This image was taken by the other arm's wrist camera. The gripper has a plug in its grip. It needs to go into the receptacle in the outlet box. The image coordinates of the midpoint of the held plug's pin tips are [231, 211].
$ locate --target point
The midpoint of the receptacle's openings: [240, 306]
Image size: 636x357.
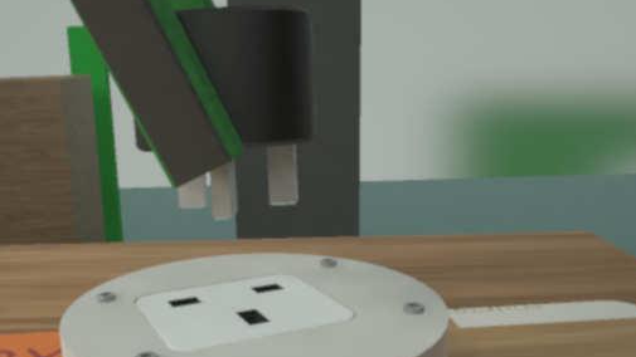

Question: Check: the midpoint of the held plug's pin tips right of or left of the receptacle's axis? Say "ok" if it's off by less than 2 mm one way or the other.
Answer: ok
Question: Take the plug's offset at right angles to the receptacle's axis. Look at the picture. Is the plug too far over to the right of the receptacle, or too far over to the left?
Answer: left
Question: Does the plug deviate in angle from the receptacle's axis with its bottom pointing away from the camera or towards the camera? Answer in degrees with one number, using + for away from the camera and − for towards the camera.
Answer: -4
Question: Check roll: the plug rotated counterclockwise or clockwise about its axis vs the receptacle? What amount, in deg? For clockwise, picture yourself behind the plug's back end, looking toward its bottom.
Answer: Clockwise, 30°
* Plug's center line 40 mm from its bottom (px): [219, 28]
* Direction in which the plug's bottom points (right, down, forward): [0.06, 0.98, 0.20]
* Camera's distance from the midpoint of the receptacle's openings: 16.8 cm
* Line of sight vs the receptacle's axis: 70°
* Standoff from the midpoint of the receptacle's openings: 23.4 mm
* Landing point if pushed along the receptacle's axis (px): [235, 307]
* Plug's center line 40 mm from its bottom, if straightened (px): [223, 27]
